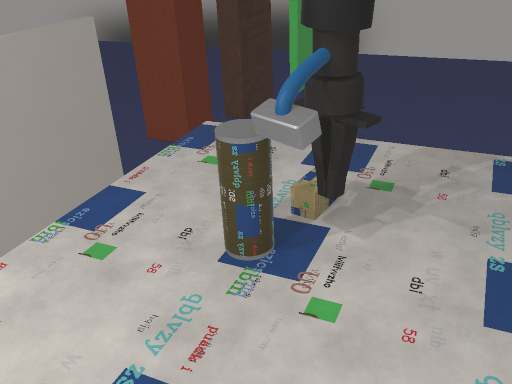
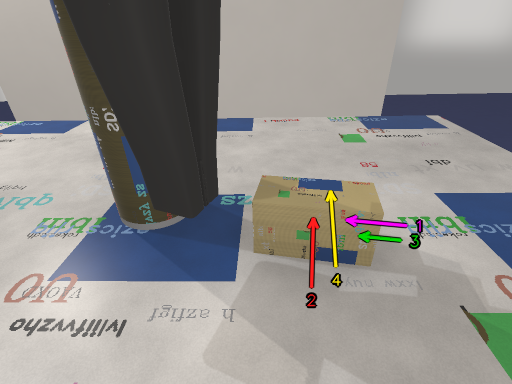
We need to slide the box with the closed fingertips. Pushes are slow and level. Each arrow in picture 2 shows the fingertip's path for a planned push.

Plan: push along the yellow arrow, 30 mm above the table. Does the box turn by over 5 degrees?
Yes.
